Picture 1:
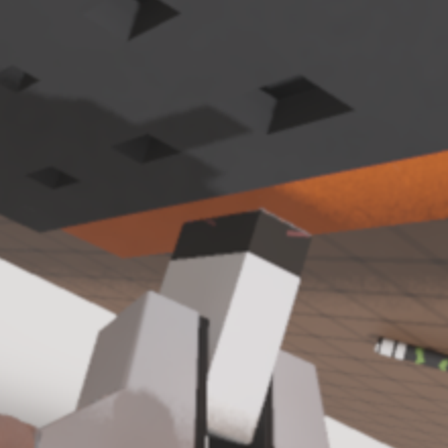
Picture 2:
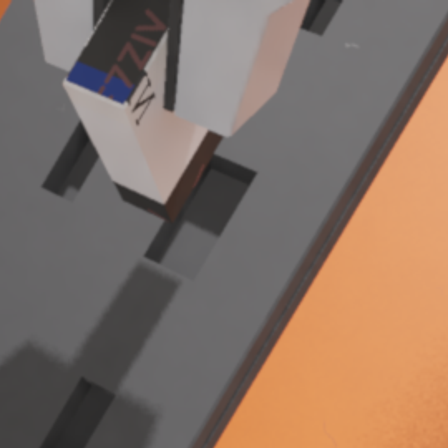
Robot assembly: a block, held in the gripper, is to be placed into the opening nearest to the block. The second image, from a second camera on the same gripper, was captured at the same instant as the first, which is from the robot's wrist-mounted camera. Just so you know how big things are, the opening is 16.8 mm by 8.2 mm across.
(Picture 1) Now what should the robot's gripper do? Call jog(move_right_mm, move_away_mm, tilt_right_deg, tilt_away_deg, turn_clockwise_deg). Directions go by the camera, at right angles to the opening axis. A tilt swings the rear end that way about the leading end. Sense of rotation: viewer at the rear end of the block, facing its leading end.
jog(-0.3, -0.1, 0, 0, 0)

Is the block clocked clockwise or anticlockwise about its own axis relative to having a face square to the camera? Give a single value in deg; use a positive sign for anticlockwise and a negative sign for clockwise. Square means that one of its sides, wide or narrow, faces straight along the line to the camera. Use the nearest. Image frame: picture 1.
-30.6
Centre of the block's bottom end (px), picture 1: (245, 227)
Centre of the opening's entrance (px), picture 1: (281, 106)
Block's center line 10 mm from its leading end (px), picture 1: (218, 312)
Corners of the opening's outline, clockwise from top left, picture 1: (213, 103), (299, 73), (356, 110), (266, 135)
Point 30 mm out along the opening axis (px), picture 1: (201, 356)
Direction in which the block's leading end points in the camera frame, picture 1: [0.29, -0.92, 0.25]
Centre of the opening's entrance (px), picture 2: (199, 214)
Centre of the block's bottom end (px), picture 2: (181, 155)
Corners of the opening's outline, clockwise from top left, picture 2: (205, 150), (258, 172), (193, 281), (143, 256)
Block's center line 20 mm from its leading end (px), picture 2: (143, 41)
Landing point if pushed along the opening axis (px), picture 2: (201, 215)
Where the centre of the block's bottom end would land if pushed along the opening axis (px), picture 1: (283, 108)

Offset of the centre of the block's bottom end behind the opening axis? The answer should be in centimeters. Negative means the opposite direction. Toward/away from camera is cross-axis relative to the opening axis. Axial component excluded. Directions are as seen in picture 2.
0.0

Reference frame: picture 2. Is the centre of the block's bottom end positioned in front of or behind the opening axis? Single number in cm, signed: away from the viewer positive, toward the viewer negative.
0.0
